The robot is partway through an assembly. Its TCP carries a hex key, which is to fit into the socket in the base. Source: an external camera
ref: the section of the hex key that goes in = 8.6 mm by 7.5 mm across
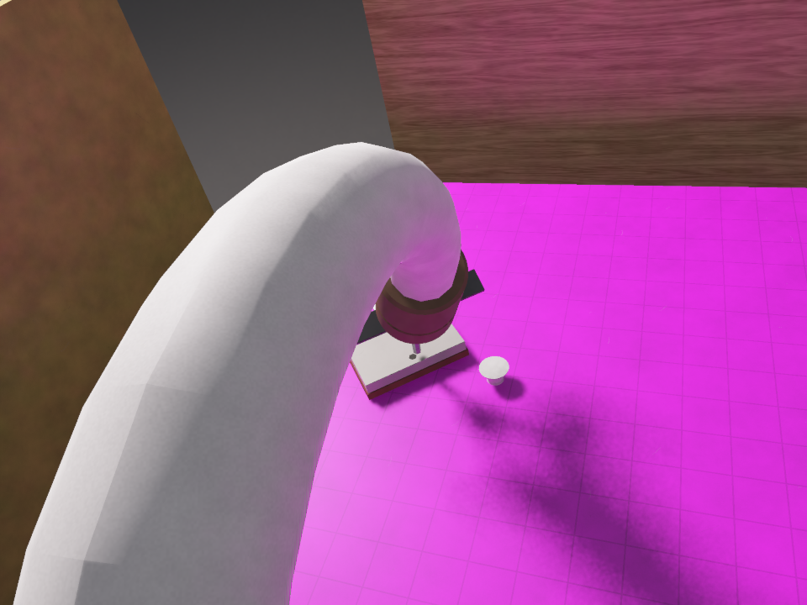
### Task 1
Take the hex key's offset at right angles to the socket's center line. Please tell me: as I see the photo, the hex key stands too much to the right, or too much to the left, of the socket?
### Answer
Too much to the right
